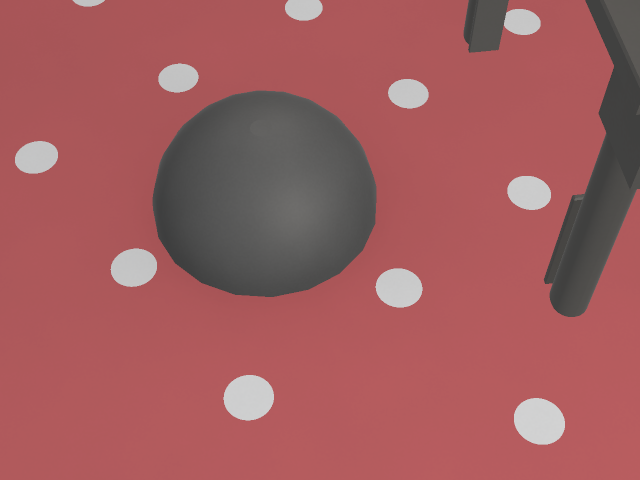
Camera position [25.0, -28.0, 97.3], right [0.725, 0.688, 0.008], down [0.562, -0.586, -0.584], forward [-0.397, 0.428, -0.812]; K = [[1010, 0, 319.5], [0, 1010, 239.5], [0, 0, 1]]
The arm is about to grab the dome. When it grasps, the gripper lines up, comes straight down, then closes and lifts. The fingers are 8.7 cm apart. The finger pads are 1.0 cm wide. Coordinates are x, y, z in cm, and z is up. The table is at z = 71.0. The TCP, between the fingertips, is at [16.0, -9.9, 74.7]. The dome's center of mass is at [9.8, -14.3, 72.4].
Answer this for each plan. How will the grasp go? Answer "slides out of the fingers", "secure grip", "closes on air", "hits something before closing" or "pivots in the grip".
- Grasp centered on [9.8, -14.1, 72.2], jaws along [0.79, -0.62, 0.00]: secure grip
